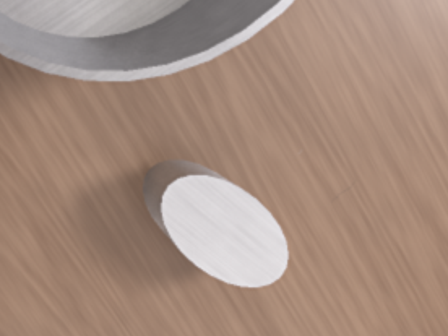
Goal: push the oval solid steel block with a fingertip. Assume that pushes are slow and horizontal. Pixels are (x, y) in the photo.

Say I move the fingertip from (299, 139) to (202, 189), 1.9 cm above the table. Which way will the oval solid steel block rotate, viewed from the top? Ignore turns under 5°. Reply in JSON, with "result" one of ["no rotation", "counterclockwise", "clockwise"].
{"result": "counterclockwise"}
